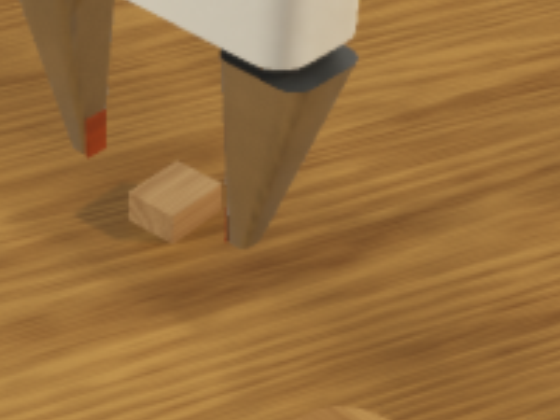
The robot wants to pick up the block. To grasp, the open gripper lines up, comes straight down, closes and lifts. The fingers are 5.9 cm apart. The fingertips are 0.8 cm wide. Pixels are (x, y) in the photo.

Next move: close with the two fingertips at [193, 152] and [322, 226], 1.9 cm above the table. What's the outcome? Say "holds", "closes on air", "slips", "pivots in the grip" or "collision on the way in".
closes on air
